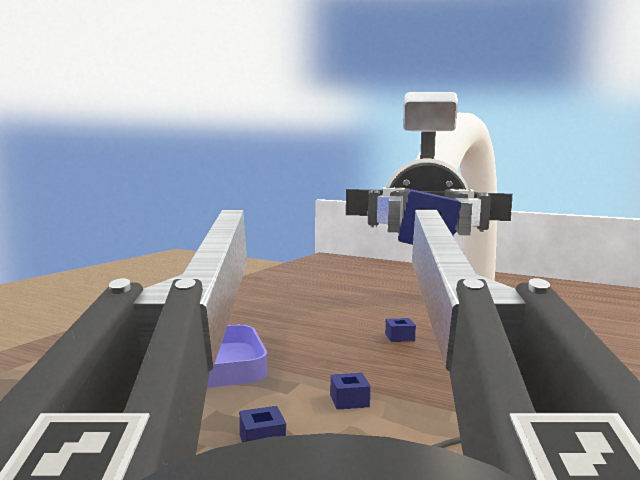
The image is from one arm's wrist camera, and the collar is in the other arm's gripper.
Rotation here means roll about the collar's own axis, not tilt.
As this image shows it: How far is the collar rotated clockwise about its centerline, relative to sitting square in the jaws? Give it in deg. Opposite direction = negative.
11

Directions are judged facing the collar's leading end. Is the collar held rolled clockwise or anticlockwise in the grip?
clockwise
